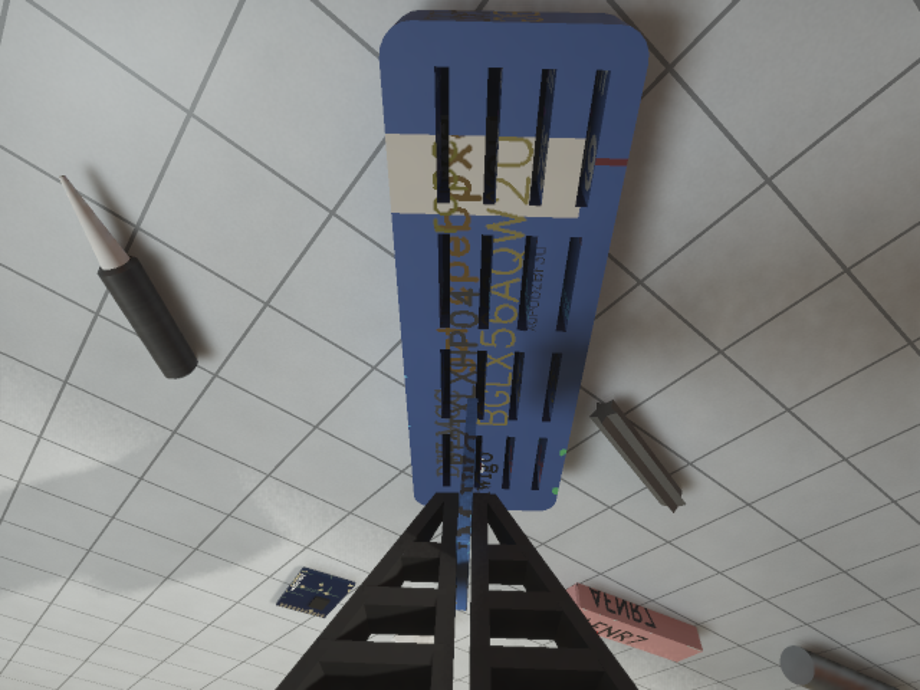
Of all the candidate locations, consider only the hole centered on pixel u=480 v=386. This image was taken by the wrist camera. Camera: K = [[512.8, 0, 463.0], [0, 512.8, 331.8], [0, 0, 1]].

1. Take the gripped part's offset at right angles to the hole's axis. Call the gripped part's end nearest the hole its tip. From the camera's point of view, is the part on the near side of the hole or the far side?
The near side.

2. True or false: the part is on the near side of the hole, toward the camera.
True

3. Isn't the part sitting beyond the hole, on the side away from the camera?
No

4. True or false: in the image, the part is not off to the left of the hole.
False

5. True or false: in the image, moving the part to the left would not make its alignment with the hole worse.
False

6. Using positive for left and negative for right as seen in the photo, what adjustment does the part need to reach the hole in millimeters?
-2 mm
